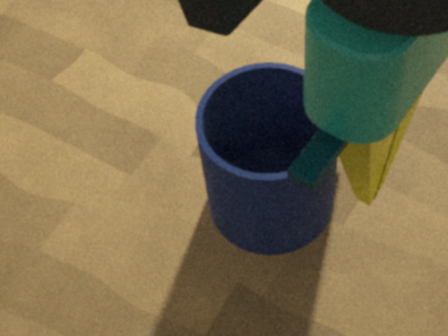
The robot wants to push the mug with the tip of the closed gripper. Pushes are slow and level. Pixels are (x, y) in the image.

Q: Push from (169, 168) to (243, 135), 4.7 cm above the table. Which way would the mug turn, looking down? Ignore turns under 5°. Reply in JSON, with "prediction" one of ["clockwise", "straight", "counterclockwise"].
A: {"prediction": "clockwise"}
